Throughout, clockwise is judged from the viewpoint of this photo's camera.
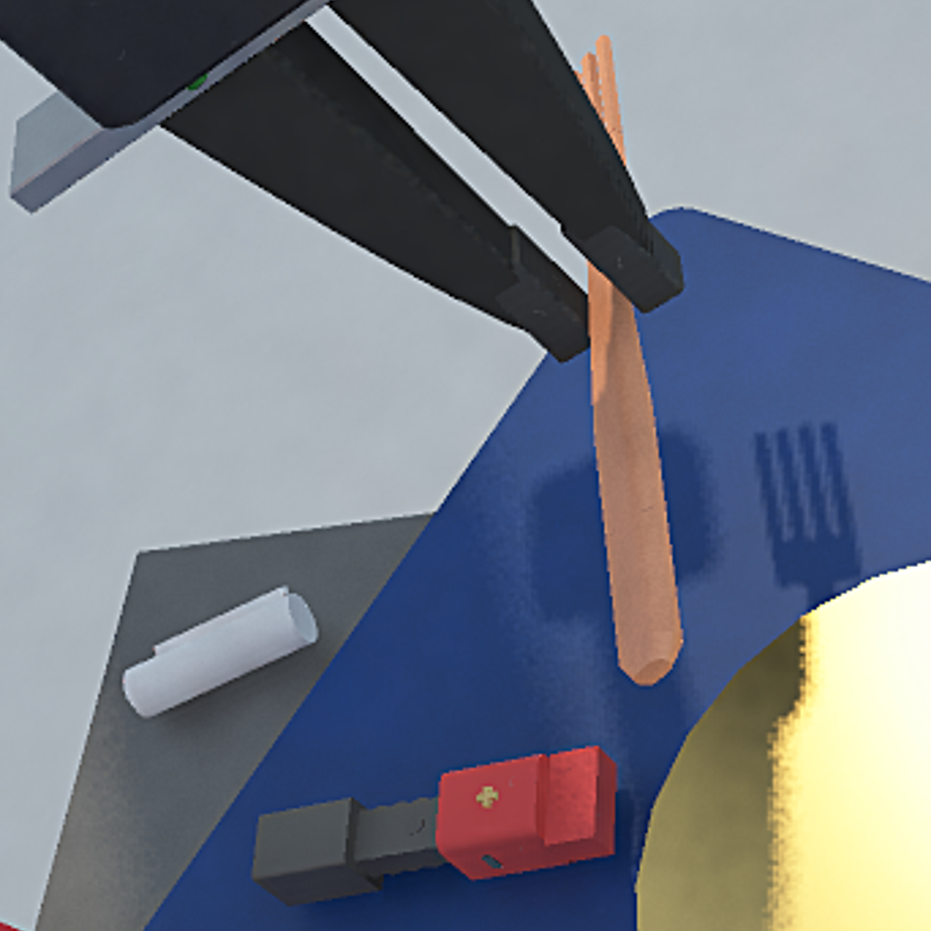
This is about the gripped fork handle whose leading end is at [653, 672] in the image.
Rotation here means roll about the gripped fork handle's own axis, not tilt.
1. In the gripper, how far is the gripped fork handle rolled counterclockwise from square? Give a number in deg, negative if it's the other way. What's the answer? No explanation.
+22
